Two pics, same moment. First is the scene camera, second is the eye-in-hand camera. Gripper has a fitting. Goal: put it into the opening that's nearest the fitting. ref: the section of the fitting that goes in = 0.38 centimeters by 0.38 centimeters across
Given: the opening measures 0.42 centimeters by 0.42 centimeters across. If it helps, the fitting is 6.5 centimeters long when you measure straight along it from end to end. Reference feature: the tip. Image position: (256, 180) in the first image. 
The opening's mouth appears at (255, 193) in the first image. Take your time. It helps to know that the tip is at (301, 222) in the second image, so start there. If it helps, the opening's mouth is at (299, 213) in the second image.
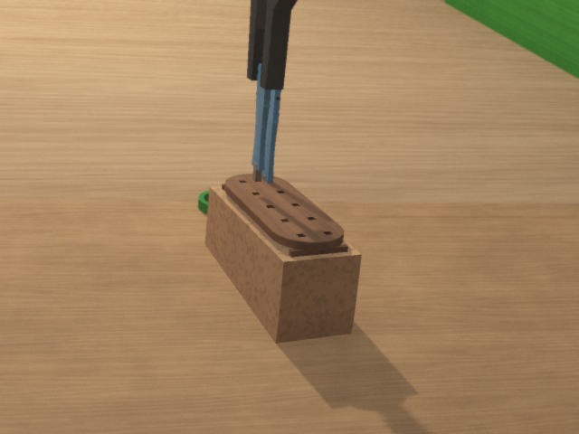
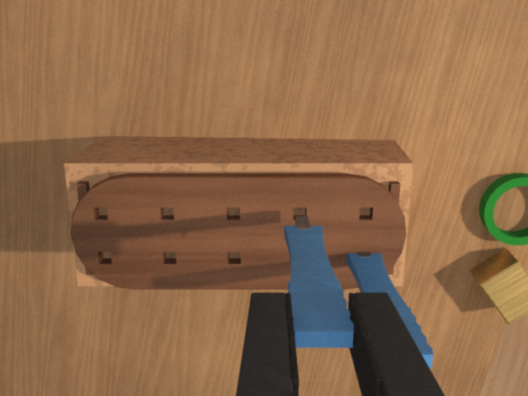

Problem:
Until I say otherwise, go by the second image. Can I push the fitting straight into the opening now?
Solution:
Yes. It's lined up and straight, so guide it straight in.
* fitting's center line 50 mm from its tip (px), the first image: (263, 93)
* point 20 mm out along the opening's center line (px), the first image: (258, 159)
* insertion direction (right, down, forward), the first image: [-0.08, 0.93, 0.36]
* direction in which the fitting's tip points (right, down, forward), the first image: [-0.08, 0.93, 0.36]
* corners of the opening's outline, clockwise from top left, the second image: (293, 207), (306, 207), (306, 220), (293, 220)
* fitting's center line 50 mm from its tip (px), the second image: (316, 301)
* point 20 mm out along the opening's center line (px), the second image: (304, 236)
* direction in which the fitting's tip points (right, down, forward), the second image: [0.00, -0.30, 0.95]
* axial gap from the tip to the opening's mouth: 8 mm
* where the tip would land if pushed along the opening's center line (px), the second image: (299, 213)
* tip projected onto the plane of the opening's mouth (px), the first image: (255, 193)
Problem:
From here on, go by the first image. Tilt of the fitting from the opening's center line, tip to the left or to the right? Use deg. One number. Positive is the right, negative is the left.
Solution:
0
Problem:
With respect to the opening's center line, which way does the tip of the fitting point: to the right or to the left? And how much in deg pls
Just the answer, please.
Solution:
0 degrees
